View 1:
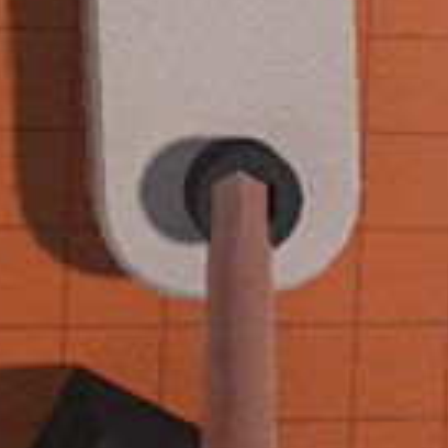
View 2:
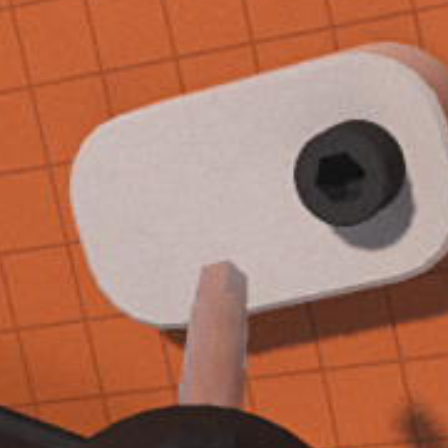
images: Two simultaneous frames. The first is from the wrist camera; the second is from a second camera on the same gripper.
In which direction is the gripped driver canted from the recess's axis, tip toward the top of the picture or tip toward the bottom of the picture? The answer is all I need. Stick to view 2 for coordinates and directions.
Up
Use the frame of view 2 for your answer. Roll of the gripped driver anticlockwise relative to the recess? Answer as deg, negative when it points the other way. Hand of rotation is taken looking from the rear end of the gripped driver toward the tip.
-1
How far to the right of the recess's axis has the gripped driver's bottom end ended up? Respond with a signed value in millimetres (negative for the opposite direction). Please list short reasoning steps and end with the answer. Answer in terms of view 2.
Tip at [222, 283], recess at [339, 178]
Gap along the axis ≈ 26.3 mm
Pushed straight in, it lands at [306, 228]
Its miss has a component of 33.3 px to the left
Scale that way ≈ 8.31 px/mm
Offset = 33.3 / 8.31 = 4.0 mm
So: -4.0
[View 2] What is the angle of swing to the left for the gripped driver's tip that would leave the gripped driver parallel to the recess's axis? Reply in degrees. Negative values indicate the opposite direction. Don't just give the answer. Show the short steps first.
Tip at [222, 283]
30 mm back along its center line: [211, 396]
If it were straight, that would be at [90, 370]
The difference has a component of 112.0 px to the right
At about 10.99 px/mm, that's 112.0 / 10.99 = 10.2 mm
Its rear end leans asin(10.2 / 30) = 20° that way, so its tip points to the left
So: -20
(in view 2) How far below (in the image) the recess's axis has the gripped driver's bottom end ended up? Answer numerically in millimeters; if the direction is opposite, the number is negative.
6.1
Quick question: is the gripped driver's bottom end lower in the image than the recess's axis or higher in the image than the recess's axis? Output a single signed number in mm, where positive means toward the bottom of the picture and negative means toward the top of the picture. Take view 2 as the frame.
6.1
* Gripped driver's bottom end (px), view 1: [239, 196]
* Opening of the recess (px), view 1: [248, 202]
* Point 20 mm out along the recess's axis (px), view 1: [281, 240]
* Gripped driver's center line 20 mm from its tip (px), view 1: [239, 314]
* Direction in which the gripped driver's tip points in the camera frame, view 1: [-0.06, -0.38, 0.92]
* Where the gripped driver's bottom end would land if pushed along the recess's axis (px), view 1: [201, 150]
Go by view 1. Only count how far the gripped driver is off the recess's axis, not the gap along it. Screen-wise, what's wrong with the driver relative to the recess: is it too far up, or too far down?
It's too far up on the screen.
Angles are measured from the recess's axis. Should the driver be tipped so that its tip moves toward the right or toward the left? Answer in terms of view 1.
Its tip should move toward the left.
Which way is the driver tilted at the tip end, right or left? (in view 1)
Right
